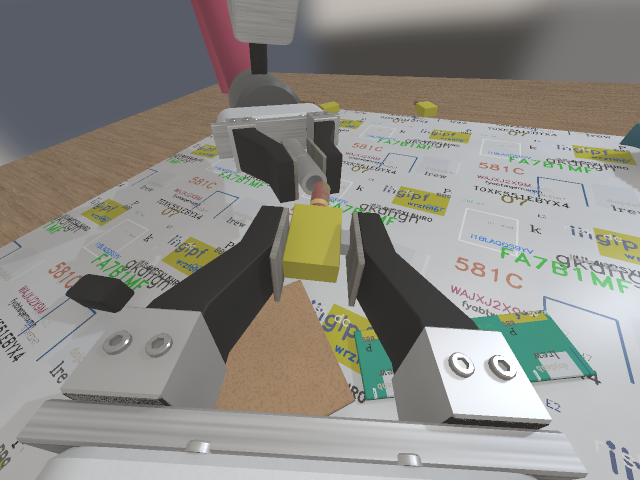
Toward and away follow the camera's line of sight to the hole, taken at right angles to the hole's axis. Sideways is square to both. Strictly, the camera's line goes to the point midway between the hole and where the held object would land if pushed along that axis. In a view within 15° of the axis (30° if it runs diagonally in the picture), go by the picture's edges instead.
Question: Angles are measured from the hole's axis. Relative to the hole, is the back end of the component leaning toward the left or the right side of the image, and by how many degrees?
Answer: Toward the left side, 27 degrees
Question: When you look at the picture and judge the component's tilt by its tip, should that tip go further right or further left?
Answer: The tip should go further left.
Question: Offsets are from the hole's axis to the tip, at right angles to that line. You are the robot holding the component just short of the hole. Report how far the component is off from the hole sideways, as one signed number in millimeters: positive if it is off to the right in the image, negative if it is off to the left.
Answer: +1.6 mm
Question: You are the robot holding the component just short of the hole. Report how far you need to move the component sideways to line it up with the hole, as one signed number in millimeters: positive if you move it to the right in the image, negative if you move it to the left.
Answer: -1.6 mm
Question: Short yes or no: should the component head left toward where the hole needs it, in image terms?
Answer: Yes
